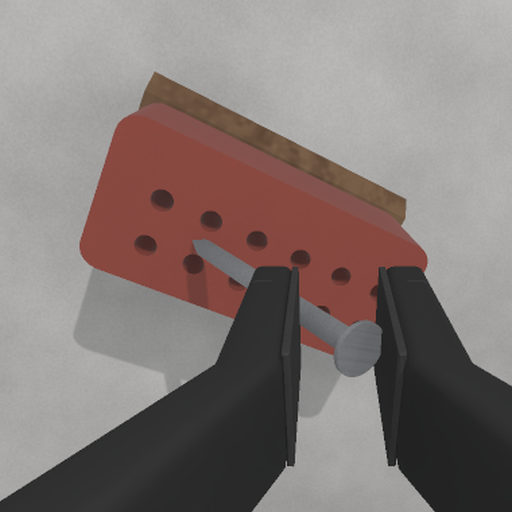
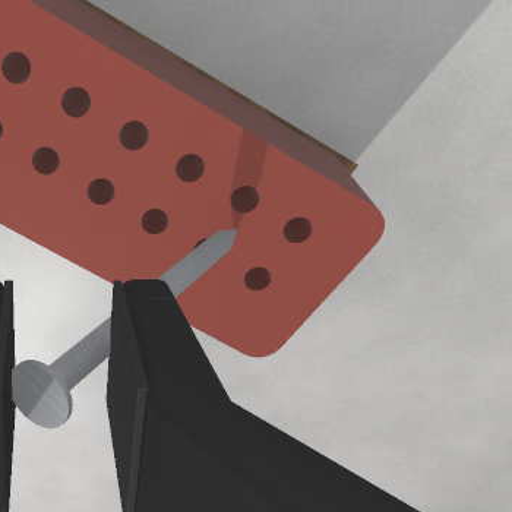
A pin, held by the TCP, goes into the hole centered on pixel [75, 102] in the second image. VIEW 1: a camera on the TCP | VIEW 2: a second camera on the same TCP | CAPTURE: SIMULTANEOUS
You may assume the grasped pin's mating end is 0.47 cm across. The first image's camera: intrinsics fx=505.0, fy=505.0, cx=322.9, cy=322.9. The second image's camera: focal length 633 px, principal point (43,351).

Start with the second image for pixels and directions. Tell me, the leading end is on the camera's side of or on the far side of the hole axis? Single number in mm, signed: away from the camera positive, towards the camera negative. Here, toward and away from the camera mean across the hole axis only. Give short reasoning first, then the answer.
The second image: leading end at (235,230), hole at (75,102)
The first image: leading end at (193,241), hole at (320,314)
Let g be the gap along the axis, d the offset away from the second image's camera, and s the offset to the right in the second image
s ≈ 31.4 mm
In the second image it looks 8.5 mm out along the axis: 0.23 g + 0.84 d - 0.5 s = 8.5
In the first image it looks -29.0 mm out along the axis: 0.47 g - 0.87 d - 0.13 s = -29.0
Solving: g = 0.2 mm, d = 28.8 mm
Answer: 28.8
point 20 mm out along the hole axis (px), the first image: (331,347)
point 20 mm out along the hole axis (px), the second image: (64,128)
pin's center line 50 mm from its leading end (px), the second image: (114,331)
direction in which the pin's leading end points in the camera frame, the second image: [0.59, -0.45, 0.67]
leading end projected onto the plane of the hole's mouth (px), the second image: (235,230)
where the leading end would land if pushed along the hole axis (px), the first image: (193,240)
